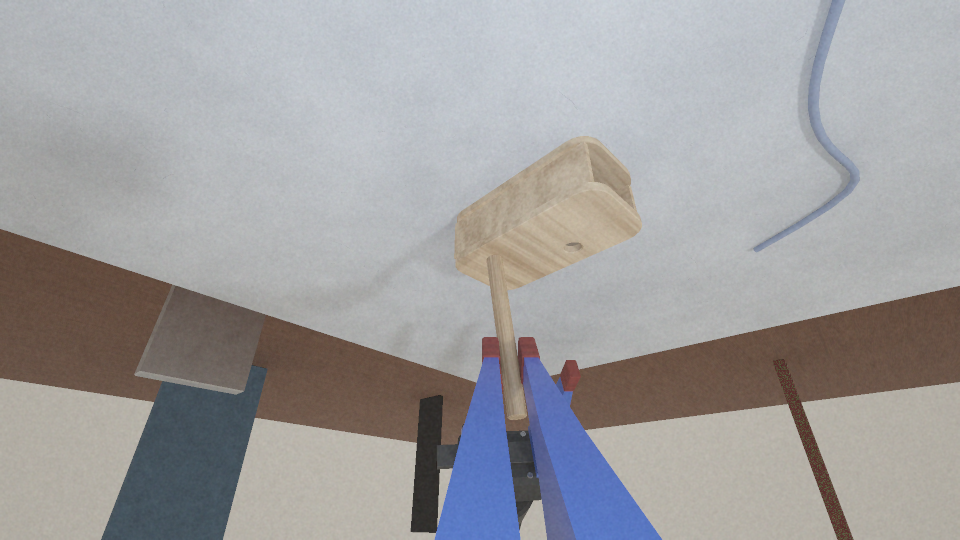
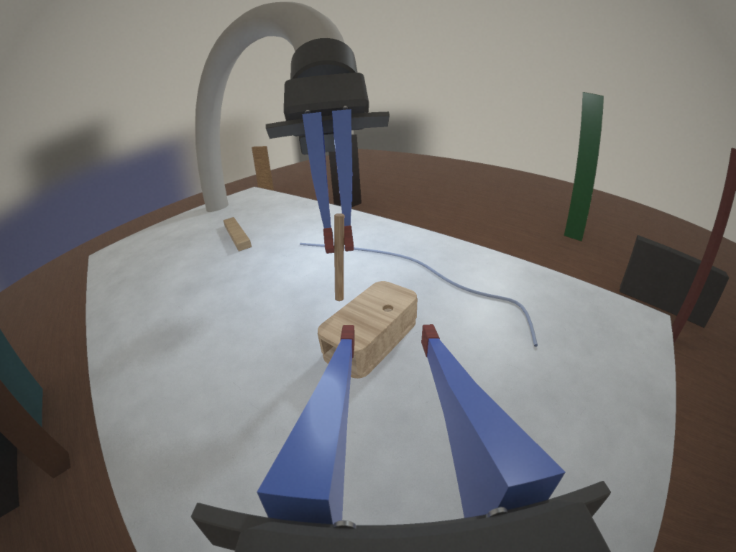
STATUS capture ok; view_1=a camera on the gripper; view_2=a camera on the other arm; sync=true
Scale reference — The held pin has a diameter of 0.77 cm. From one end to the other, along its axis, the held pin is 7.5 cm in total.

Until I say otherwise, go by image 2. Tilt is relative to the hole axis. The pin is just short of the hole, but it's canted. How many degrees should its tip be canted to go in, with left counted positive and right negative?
-5.8°
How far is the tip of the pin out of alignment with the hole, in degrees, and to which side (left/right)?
5.8 degrees, left
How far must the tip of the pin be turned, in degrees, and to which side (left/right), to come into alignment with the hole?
5.8 degrees, right
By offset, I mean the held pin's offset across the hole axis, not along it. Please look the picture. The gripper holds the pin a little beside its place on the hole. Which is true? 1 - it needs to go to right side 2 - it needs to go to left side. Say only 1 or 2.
1
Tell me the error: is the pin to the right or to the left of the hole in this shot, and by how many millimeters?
To the left, 41 millimeters
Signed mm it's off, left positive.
41 mm
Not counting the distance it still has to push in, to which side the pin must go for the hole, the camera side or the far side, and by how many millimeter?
To the camera side, 4 mm.
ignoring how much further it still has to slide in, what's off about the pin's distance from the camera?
it's too far
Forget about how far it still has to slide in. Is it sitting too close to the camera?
No
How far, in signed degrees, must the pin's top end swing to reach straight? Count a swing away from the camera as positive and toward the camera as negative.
-2.2°
